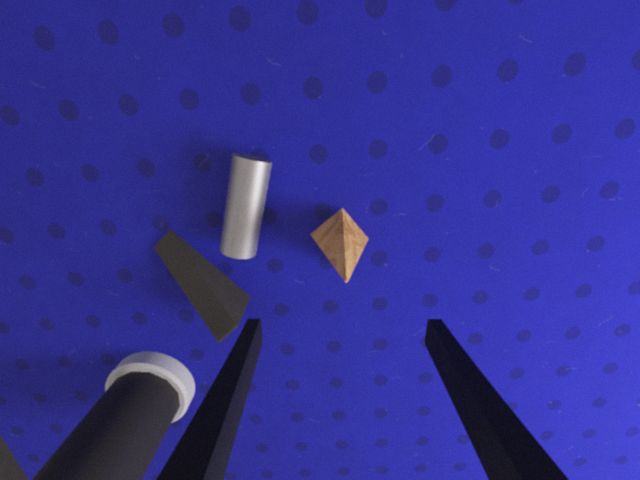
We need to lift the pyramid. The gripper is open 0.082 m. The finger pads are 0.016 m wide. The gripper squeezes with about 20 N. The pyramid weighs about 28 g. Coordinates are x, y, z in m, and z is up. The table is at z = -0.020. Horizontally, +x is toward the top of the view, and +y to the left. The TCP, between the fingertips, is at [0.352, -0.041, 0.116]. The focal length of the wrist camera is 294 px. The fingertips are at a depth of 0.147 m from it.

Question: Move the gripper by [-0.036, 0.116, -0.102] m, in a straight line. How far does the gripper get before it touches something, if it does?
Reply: All the way

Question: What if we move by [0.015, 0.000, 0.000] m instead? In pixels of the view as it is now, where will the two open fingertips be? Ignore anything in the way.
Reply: [259, 303] and [429, 304]

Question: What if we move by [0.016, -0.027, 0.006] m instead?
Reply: [316, 308] and [494, 309]
